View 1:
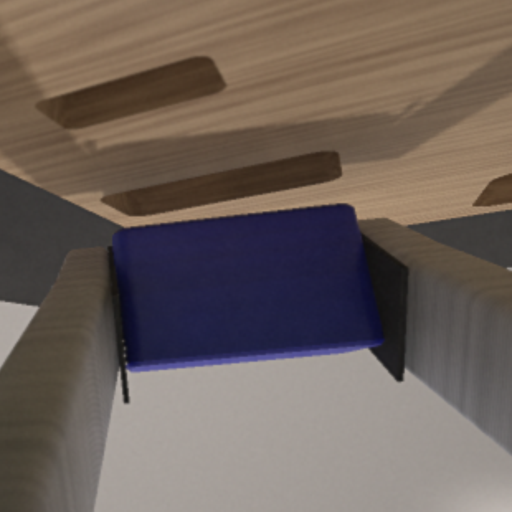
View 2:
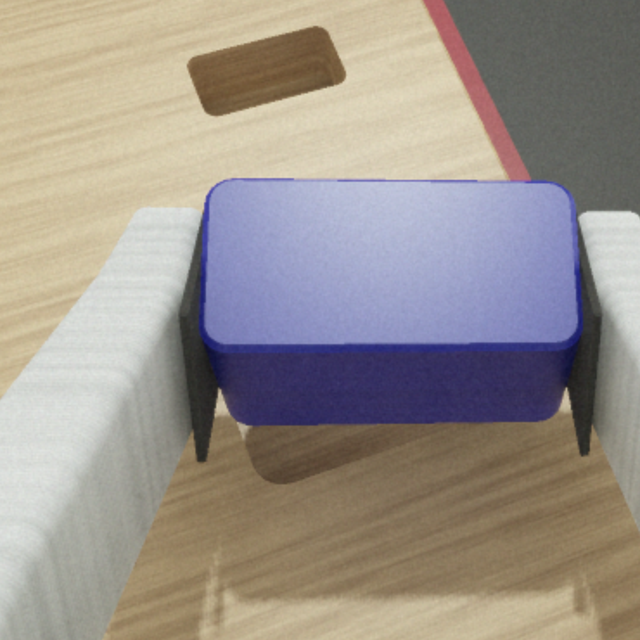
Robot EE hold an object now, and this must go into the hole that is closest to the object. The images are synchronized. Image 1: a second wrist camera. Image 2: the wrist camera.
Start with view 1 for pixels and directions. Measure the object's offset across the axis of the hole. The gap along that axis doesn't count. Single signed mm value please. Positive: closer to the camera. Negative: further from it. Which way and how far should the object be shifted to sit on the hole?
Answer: -2.0
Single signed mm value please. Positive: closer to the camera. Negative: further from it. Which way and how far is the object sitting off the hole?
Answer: 2.0
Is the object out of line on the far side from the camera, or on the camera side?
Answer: On the camera side, 2.0 mm.
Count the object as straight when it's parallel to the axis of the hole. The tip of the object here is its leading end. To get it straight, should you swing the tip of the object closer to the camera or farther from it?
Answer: closer
